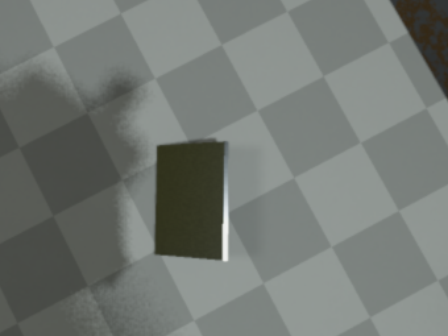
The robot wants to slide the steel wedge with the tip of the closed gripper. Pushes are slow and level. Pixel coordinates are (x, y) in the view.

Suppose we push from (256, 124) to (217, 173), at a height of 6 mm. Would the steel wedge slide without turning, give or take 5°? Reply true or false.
false
